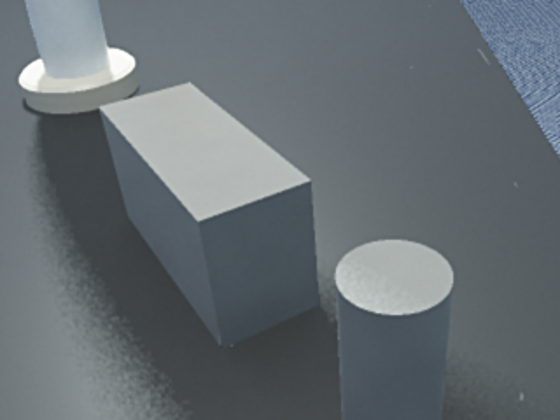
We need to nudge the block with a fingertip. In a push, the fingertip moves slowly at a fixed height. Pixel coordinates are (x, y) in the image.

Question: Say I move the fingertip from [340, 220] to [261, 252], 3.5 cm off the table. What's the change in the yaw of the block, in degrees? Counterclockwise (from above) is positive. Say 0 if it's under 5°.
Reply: -19
